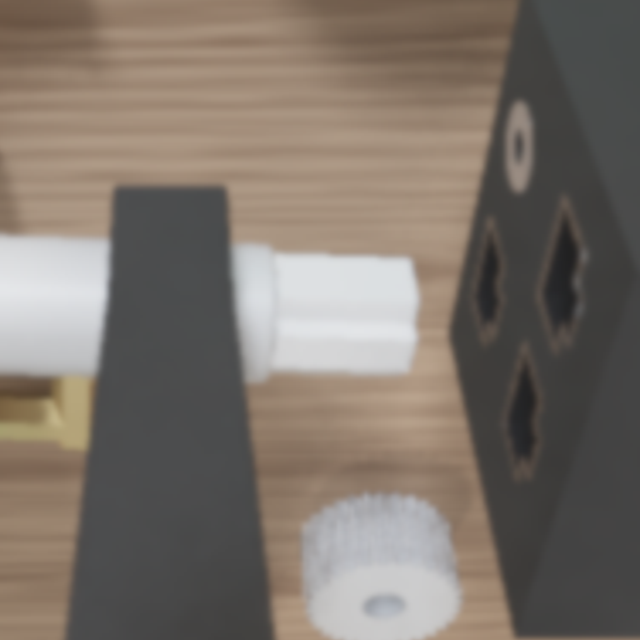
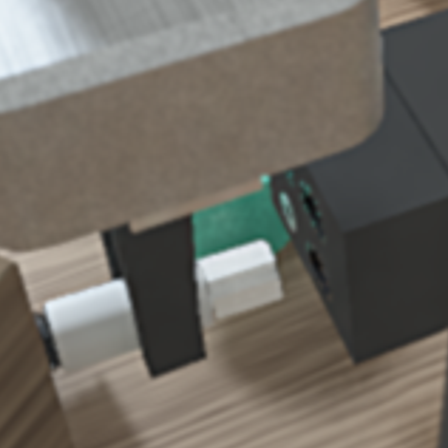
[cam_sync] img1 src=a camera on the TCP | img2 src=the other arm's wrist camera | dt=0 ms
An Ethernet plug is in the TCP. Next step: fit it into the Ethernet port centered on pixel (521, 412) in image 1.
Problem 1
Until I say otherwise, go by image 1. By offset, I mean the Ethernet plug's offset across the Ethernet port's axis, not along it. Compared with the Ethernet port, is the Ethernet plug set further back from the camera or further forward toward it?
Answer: Further back

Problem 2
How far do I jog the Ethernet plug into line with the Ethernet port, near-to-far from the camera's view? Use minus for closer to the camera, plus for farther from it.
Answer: -8.6 mm

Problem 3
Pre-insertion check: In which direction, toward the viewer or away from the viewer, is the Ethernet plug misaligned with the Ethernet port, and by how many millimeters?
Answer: Away from the viewer, 8.6 mm

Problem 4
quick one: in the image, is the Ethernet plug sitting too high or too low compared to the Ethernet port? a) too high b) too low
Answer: a

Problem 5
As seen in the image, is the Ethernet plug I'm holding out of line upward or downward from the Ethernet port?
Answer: upward

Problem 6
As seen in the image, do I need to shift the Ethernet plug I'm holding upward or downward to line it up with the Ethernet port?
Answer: downward
